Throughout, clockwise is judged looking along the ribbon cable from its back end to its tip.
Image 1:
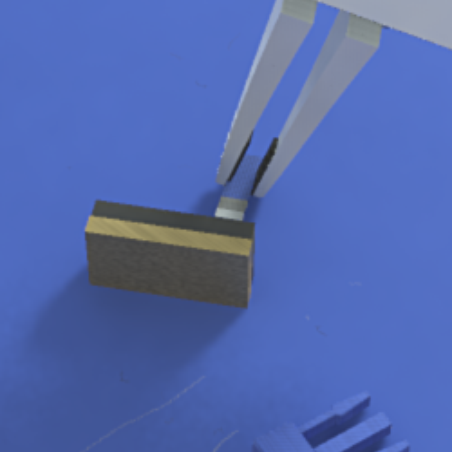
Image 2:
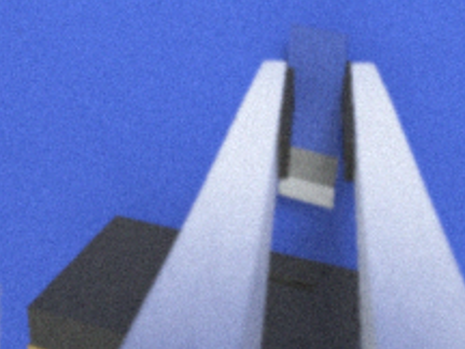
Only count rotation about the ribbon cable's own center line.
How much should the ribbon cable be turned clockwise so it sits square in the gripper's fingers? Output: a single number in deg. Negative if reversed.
-19.3
